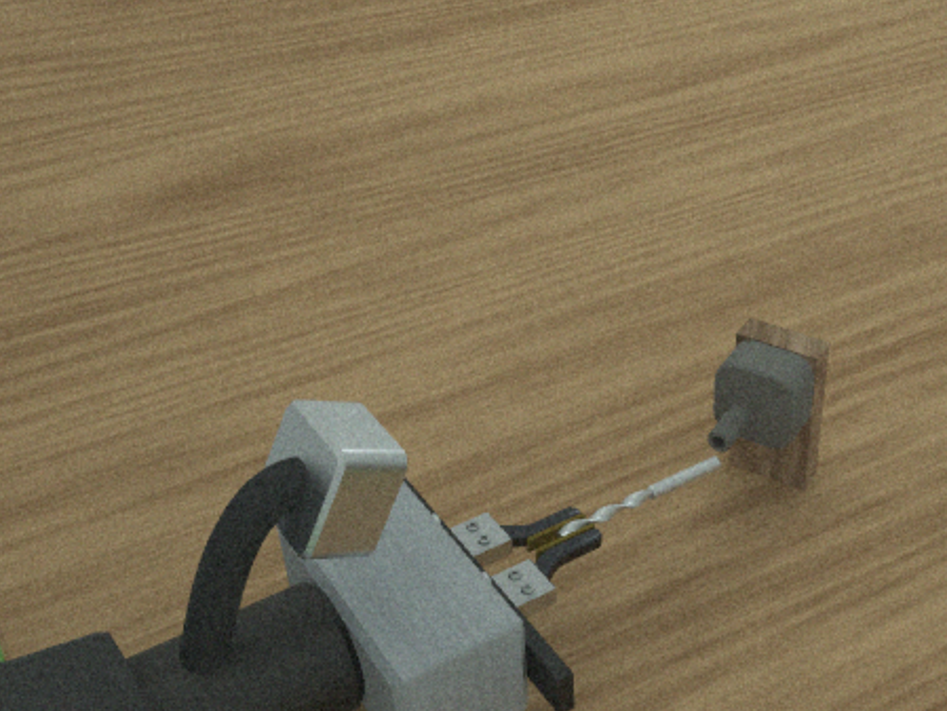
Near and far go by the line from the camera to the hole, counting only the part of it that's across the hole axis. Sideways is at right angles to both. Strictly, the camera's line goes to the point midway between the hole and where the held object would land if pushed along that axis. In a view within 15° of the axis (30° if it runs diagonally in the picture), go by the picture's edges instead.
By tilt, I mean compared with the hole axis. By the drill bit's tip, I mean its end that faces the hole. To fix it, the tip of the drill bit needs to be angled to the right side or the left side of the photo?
It needs to be angled to the left side.

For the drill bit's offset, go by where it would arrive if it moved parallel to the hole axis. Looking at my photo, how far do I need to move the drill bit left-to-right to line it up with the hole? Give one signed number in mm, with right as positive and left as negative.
-4.4 mm

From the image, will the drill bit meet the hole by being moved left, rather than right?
Yes
